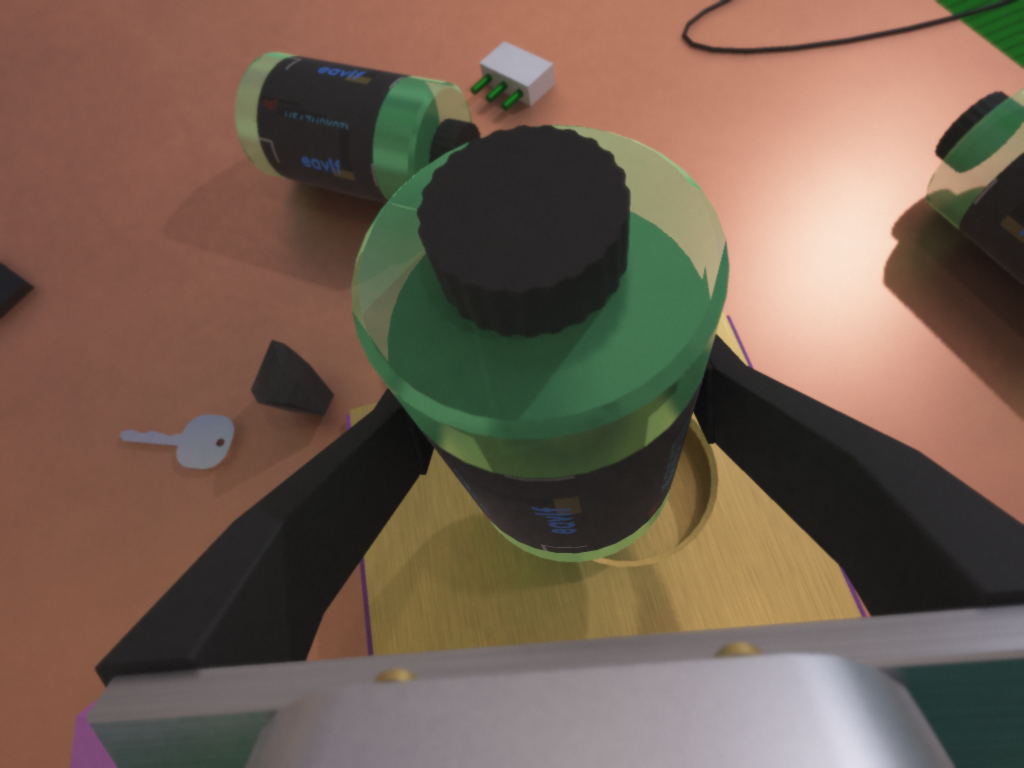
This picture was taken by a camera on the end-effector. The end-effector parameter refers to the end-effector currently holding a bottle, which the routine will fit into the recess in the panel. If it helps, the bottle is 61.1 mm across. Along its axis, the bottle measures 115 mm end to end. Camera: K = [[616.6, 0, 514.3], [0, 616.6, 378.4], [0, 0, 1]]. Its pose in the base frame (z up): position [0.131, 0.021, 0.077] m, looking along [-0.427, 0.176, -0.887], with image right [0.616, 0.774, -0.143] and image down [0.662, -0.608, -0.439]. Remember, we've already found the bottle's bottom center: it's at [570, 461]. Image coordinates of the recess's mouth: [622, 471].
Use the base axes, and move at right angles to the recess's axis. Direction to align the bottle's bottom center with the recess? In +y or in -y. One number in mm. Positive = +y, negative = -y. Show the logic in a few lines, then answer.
Move right ≈ 16.6 mm, along [0.62, 0.79, 0.00]
Move away from the camera ≈ 6.8 mm, along [-0.79, 0.62, 0.00]
y: 16.6 × 0.79 + 6.8 × 0.62 = 17.3 mm
So: 17.3
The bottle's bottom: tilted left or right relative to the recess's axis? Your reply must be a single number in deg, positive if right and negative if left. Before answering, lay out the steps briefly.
Bottom at [570, 461]
50 mm back along its center line: [557, 393]
If it were straight, that would be at [557, 392]
The difference has a component of 0.1 px right
At about 4.26 px/mm, that's 0.1 / 4.26 = 0.0 mm
Its rear end leans asin(0.0 / 50) = 0° that way
So: 0
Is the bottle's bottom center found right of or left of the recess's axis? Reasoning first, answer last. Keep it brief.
Bottom at [570, 461], recess at [622, 471]
Gap along the axis ≈ 34.9 mm
Pushed straight in, it lands at [576, 492]
Its miss has a component of 46.6 px left
Scale that way ≈ 2.82 px/mm
Offset = 46.6 / 2.82 = 16.5 mm
So: left
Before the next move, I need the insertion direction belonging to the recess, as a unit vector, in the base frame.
[0.00, 0.00, -1.00]
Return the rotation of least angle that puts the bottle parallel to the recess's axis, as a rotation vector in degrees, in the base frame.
[0, 0, 0]
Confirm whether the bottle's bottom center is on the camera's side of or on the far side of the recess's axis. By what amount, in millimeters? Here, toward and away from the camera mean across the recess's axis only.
camera's side, 6.8 mm
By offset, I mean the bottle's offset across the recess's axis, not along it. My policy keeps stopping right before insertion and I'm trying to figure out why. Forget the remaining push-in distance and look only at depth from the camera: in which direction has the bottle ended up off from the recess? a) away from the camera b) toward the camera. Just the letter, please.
b
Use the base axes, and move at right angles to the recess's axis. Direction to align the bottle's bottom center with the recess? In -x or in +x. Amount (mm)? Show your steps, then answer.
Move right ≈ 16.6 mm, along [0.62, 0.79, 0.00]
Move away from the camera ≈ 6.8 mm, along [-0.79, 0.62, 0.00]
x: 16.6 × 0.62 + 6.8 × -0.79 = 4.9 mm
So: +x, 4.9 mm
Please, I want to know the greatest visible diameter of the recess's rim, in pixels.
176 px
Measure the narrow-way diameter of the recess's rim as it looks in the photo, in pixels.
166 px
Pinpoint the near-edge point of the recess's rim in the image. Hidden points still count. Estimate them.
[630, 560]
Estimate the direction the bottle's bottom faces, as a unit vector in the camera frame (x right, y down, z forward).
[0.14, 0.44, 0.89]
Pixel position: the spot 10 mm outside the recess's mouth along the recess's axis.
[622, 462]
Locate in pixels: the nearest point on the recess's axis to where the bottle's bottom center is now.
[623, 437]
